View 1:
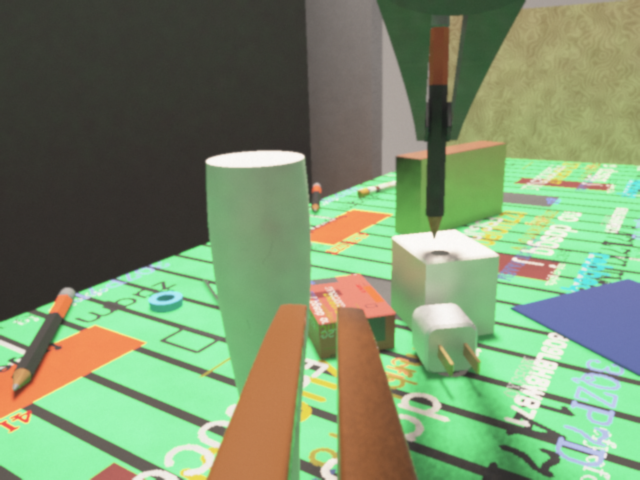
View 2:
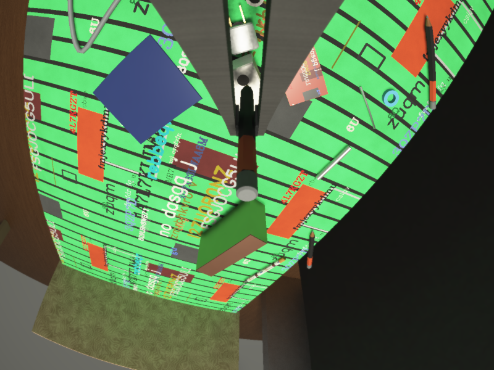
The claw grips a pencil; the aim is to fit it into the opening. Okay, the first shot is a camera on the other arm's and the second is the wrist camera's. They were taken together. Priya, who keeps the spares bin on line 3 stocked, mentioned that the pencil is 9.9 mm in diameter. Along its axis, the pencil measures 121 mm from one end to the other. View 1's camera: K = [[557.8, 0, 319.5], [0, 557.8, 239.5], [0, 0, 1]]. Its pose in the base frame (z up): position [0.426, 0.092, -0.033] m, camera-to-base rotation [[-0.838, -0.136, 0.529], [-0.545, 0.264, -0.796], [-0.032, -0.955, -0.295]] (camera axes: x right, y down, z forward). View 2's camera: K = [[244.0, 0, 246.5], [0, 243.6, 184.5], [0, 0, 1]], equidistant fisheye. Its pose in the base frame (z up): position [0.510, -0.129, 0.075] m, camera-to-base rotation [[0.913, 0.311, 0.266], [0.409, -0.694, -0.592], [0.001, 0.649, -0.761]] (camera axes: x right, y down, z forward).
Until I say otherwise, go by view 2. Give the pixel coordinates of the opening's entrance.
[243, 80]

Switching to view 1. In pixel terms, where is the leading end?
[434, 238]

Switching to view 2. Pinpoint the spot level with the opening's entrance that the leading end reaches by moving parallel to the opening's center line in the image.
[246, 82]

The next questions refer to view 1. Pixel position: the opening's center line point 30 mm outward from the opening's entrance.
[441, 198]

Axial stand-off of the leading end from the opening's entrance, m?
0.0071 m

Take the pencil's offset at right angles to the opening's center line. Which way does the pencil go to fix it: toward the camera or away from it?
Toward the camera, 2.0 mm.

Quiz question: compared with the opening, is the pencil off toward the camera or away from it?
Away from it

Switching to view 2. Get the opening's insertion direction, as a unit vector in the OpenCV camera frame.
[0.00, -0.65, 0.76]

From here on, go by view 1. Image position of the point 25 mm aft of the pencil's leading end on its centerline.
[435, 193]

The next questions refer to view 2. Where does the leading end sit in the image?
[246, 85]

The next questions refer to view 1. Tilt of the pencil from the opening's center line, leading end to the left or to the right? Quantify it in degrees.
0 degrees

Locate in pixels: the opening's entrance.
[440, 252]

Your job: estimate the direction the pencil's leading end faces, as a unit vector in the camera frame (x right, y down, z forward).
[0.02, 0.98, 0.20]

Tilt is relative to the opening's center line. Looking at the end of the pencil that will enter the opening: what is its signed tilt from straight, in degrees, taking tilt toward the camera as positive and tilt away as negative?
6°

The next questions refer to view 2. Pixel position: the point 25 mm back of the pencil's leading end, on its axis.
[246, 97]

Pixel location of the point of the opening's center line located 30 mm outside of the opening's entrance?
[242, 91]

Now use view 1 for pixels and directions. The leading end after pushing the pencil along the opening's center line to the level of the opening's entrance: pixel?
[433, 251]

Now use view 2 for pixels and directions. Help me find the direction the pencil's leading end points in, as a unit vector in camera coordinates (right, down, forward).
[0.00, -0.72, 0.69]

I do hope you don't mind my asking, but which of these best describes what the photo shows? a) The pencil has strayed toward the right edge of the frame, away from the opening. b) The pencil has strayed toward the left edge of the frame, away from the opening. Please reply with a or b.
a

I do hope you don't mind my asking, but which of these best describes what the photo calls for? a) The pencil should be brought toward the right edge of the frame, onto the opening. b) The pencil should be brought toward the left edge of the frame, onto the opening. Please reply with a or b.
b
